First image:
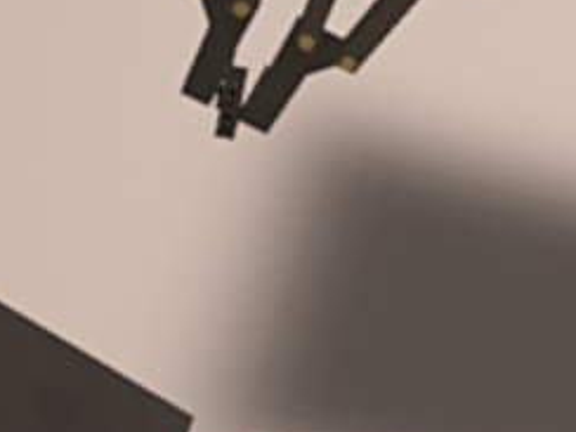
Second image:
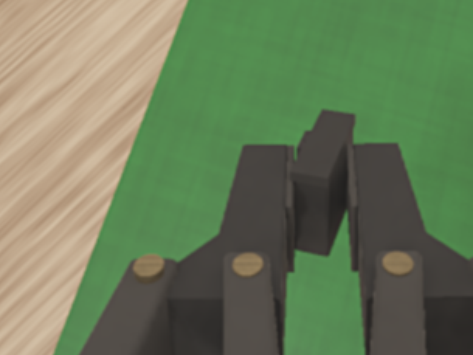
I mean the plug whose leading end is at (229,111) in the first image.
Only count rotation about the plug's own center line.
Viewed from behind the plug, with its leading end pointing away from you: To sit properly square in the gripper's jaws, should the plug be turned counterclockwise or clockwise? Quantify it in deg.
Counterclockwise, 16.9°
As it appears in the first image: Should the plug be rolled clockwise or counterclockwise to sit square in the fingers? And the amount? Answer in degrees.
Clockwise, 16.9°
